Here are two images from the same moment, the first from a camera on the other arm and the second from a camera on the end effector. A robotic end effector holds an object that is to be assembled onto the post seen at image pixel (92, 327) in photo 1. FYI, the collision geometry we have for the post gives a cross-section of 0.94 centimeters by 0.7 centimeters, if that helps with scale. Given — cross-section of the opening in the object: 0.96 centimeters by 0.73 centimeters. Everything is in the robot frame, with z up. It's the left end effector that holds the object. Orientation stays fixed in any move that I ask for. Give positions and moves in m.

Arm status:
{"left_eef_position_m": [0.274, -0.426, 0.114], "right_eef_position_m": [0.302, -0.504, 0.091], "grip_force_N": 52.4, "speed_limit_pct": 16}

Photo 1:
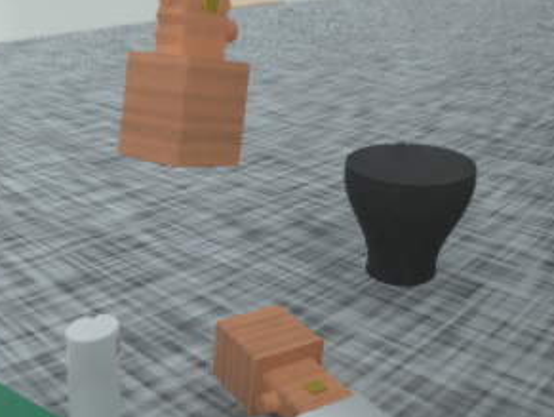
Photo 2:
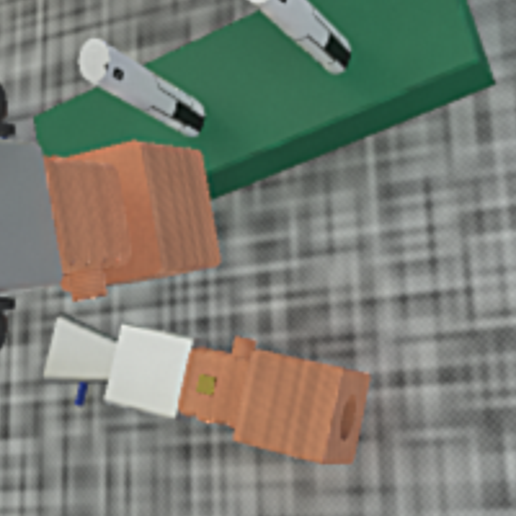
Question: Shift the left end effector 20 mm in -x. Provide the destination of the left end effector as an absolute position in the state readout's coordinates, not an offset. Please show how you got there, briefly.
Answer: Now at [0.274, -0.426, 0.114]
Move by [-0.020, 0.000, 0.000]
x: 0.274 - 0.020 = 0.254
y: -0.426 + 0.000 = -0.426
z: 0.114 + 0.000 = 0.114
=> [0.254, -0.426, 0.114]
